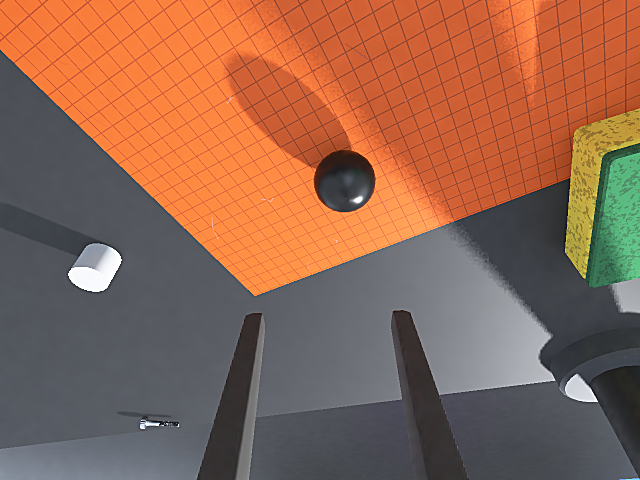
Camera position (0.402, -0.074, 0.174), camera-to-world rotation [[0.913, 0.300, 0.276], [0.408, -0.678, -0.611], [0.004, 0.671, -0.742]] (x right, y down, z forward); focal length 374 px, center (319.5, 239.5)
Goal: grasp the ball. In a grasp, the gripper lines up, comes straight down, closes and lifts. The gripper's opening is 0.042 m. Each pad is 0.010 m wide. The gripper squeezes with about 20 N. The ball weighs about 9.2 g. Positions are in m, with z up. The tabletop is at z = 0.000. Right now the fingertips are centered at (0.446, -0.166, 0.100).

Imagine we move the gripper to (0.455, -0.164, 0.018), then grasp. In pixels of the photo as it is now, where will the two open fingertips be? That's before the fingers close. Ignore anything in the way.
(301, 184) and (386, 182)

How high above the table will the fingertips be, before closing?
0.018 m

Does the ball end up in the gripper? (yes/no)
yes

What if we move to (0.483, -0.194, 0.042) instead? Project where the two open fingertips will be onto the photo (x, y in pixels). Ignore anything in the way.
(326, 274) and (408, 272)

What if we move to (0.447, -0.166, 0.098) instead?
(265, 315) and (391, 313)

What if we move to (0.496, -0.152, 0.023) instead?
(385, 200) and (471, 198)

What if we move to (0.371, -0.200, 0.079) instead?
(48, 274) and (160, 271)
